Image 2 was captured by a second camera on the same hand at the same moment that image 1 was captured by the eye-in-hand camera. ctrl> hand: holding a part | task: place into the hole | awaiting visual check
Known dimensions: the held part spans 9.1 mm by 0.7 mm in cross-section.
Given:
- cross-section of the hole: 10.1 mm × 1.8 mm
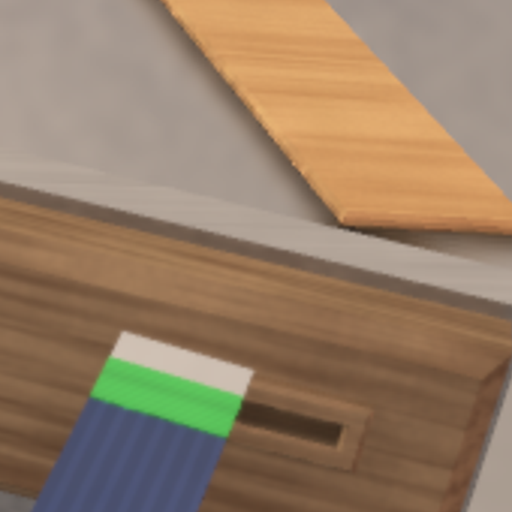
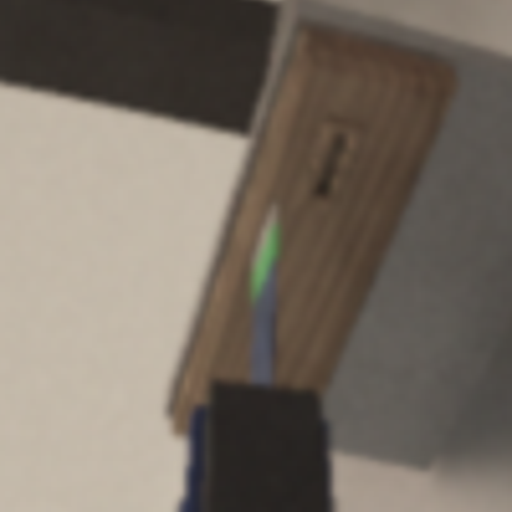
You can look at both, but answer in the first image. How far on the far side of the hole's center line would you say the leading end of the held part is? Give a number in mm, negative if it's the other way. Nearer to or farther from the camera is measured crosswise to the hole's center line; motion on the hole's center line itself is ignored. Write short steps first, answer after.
The first image: tip at (186, 355), hole at (268, 421)
The second image: tip at (267, 226), hole at (332, 167)
Let g be the gap along the axis, d the offset away from the first image's camera, and s the offset to the right in the first image
s ≈ -6.1 mm
In the first image it looks -3.7 mm out along the axis: 0.46 g + 0.89 d + 0.03 s = -3.7
In the second image it looks -8.7 mm across the axis (right is positive): 0.97 d + 0.26 s = -8.7
Solving: g = 6.5 mm, d = -7.3 mm
Answer: -7.3

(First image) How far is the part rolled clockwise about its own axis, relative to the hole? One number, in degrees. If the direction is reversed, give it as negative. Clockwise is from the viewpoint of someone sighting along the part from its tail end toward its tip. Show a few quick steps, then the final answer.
Across its tip, its midline runs from (121, 335) to (252, 375)
Matched to the hole, that would run from (121, 335) to (252, 375)
So it's rolled about 0°
Answer: 0

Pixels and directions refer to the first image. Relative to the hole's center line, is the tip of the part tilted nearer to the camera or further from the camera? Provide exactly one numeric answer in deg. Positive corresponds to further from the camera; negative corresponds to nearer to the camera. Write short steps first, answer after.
Tip at (186, 355)
20 mm back along its center line: (123, 492)
If it were straight, that would be at (160, 499)
The difference has a component of 0.1 px nearer to the camera
At about 14.41 px/mm, that's 0.1 / 14.41 = 0.0 mm
Its tail end leans asin(0.0 / 20) = 0° that way
Answer: 0

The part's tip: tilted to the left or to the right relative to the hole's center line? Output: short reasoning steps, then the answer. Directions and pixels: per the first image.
Tip at (186, 355)
20 mm back along its center line: (123, 492)
If it were straight, that would be at (160, 499)
The difference has a component of 36.9 px to the left
At about 16.6 px/mm, that's 36.9 / 16.6 = 2.2 mm
Its tail end leans asin(2.2 / 20) = 6° that way, so its tip points to the right
Answer: right
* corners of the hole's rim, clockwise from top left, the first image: (199, 392), (343, 428), (336, 449), (193, 414)
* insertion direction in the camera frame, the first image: [0.20, -0.45, 0.87]
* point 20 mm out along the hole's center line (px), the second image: (338, 261)
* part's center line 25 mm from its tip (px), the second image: (262, 374)
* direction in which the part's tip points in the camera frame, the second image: [0.05, -0.82, 0.58]
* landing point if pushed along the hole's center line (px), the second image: (267, 197)
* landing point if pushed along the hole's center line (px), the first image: (194, 312)
